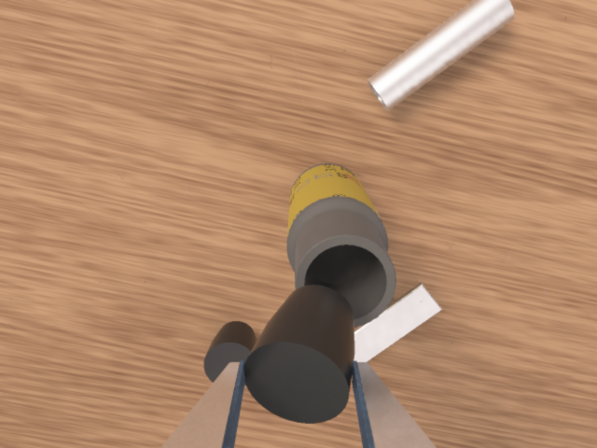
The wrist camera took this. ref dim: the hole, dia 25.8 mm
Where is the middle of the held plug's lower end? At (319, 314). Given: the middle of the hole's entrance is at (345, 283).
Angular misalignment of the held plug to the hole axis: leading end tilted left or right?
Right
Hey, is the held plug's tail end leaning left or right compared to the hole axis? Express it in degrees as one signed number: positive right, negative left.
-16
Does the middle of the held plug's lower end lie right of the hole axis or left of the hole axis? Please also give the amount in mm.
Left, 9.3 mm
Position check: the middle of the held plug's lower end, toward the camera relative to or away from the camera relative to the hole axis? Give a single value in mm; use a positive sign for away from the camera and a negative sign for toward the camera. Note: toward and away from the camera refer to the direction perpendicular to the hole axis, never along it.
+3.8
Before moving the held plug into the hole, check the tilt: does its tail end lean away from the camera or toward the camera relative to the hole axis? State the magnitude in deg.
Away, 9 degrees
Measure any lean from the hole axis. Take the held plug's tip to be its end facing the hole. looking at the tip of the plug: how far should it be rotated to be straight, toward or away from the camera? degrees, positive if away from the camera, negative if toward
+9°
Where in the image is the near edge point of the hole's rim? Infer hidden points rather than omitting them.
(340, 245)
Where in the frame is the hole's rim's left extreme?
(304, 289)
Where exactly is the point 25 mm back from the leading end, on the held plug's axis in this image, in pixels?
(298, 375)
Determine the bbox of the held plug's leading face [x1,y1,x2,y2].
[285, 285, 354, 341]
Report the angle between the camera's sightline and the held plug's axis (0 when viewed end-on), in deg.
40 degrees
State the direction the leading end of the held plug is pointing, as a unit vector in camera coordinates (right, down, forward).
[0.25, -0.47, 0.85]
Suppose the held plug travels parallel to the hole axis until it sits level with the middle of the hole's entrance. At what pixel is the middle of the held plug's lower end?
(317, 298)
